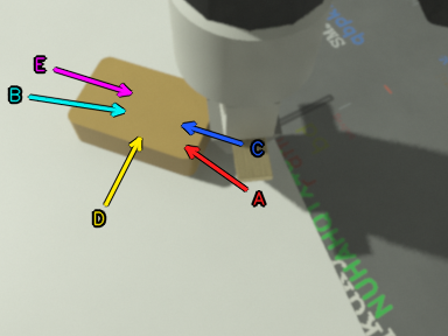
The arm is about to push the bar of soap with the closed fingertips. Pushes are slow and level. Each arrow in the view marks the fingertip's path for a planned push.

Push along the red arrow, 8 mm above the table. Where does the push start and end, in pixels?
From [245, 189] to [187, 147]

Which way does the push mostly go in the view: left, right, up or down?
left

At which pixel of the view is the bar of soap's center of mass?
[147, 115]

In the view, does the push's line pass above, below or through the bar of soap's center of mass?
Through it

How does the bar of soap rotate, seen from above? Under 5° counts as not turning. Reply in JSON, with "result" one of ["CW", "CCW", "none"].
{"result": "none"}
